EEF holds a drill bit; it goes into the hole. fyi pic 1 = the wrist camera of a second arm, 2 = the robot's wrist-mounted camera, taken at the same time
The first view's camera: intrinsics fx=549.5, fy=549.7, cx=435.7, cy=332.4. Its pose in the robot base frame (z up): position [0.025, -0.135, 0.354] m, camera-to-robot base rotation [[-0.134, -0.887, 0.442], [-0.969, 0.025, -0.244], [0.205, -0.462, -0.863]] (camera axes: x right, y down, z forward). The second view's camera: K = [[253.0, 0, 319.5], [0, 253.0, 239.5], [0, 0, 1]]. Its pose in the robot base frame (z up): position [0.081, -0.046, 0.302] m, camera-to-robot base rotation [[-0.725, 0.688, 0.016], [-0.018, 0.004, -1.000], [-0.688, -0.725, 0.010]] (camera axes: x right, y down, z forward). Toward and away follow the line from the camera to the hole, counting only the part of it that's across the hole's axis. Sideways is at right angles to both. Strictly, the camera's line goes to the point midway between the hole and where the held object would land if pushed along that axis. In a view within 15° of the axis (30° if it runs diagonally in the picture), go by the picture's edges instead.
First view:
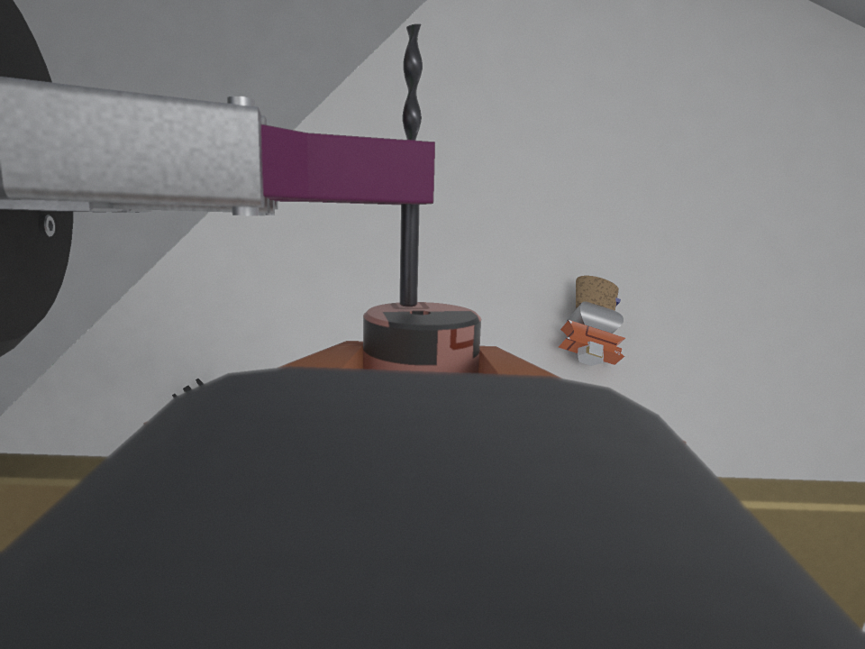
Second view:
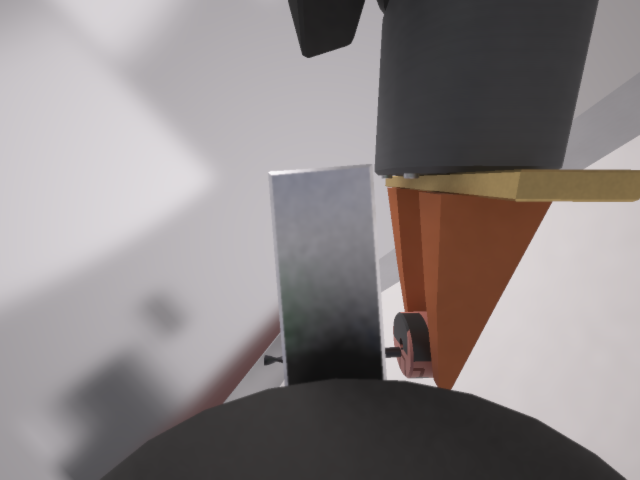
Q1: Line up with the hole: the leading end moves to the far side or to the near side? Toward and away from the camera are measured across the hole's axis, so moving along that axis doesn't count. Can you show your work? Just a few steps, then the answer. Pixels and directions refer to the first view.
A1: The first view: leading end at x=408, y=305, hole at x=420, y=312
The second view: leading end at x=400, y=351, hole at x=401, y=344
Let g be the gap along the axis, d the offset away from the first view's camera, and s the offset to the right in the first view
s ≈ -2.9 mm
In the first view it looks 1.6 mm out along the axis: 0.98 g + 0.21 d = 1.6
In the second view it looks 3.2 mm across the axis (down is positive): 0.82 d - 0.58 s = 3.2
Solving: g = 1.2 mm, d = 1.9 mm
Answer: Near side
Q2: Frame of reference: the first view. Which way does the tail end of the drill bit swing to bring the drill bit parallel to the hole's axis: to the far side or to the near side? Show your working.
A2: If it were straight, the drill bit would be seen about 79° from end-on
It's seen about 81° from end-on
Its tail end leans 81 - 79 = 2° to the far side, so its leading end points to the near side
Answer: Near side
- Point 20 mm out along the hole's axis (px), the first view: x=422, y=227
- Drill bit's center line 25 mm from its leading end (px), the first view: x=410, y=199
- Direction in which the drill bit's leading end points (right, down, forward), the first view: [-0.03, 0.98, 0.20]
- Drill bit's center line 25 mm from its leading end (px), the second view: x=345, y=355
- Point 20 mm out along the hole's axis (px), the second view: x=357, y=345
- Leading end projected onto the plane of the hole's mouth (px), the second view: x=403, y=351
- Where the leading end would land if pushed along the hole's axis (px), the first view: x=408, y=310
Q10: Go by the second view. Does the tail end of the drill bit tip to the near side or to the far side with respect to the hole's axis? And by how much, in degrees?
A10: Far side, 1°
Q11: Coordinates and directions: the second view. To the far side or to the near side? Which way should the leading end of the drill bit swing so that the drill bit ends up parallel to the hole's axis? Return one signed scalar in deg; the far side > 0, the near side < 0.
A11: +1
